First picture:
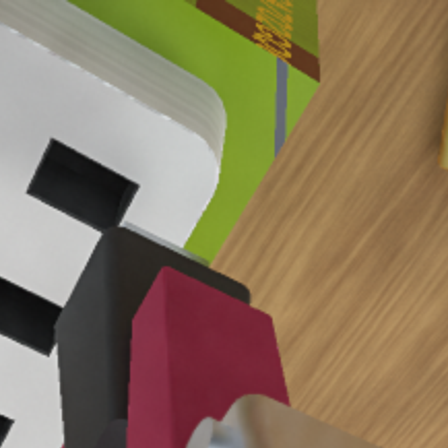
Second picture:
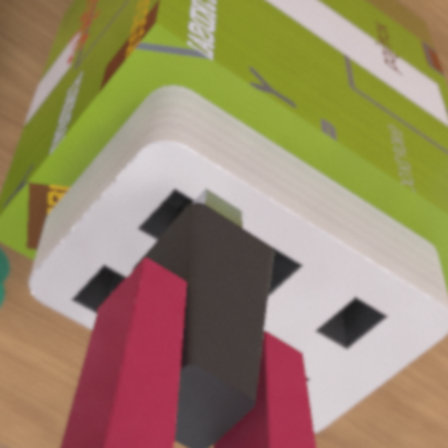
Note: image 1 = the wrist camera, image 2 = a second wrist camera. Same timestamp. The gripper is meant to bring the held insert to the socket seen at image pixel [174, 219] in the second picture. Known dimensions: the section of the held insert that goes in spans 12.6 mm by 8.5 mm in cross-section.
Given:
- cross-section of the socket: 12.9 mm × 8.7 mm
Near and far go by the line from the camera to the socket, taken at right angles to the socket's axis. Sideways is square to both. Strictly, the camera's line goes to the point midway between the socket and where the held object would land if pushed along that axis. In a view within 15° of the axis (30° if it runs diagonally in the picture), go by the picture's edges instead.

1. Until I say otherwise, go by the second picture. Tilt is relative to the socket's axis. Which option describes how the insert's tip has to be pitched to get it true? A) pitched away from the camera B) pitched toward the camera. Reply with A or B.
B
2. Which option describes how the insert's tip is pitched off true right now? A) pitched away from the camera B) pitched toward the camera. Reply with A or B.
A
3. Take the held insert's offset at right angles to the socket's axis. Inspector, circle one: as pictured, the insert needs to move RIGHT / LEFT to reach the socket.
Left
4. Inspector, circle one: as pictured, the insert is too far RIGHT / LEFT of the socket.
Right
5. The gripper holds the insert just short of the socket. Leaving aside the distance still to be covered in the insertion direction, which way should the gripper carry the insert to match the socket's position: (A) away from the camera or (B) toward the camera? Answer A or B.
A
